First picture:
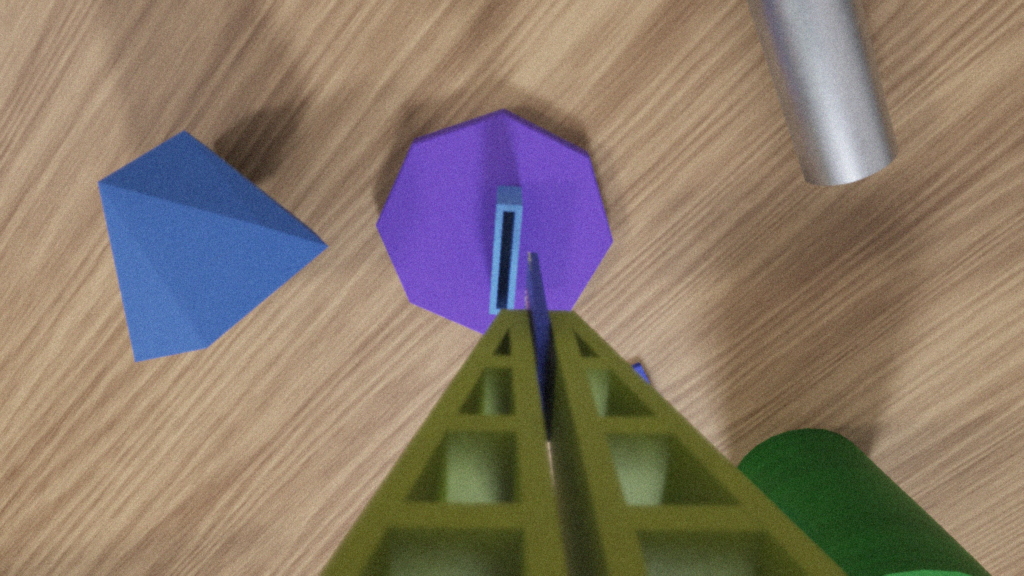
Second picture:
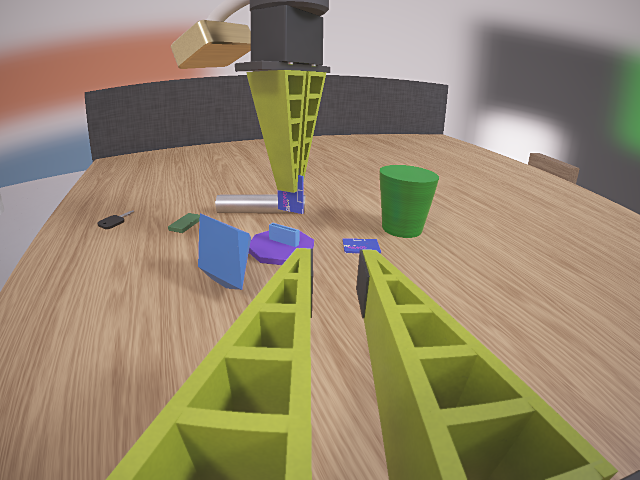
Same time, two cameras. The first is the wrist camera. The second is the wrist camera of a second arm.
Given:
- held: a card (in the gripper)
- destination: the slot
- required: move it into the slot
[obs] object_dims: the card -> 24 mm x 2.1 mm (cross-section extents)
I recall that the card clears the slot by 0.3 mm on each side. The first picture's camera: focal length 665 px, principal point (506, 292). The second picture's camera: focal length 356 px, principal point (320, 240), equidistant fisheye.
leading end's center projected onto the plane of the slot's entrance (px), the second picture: (290, 226)
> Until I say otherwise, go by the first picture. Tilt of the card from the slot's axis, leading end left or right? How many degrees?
left, 1°
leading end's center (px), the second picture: (290, 211)
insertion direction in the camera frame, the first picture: [0.00, -0.45, 0.90]
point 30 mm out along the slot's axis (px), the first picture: (504, 325)
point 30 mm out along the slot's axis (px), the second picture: (283, 194)
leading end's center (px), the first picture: (529, 304)
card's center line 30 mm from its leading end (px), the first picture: (538, 378)
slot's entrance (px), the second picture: (283, 227)
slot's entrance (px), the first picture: (505, 262)
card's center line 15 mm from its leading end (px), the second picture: (290, 194)
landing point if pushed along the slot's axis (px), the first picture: (527, 277)
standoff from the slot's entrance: 13.6 mm
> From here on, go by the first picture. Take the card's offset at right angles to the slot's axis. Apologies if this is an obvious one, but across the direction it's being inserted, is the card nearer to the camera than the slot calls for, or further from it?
further
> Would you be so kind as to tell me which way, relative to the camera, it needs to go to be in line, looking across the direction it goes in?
Toward the camera
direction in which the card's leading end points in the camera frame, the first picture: [-0.02, -0.42, 0.91]
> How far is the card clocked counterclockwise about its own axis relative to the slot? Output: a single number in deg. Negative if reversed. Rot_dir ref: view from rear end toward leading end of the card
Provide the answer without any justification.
2
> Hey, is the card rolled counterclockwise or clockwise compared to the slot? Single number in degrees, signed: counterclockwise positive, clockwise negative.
2
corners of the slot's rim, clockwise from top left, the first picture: (503, 210), (515, 211), (507, 309), (495, 308)
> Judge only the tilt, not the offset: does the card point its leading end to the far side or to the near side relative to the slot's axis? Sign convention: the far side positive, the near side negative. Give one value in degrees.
2
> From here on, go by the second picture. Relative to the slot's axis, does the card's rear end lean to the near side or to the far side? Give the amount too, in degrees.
far side, 2°
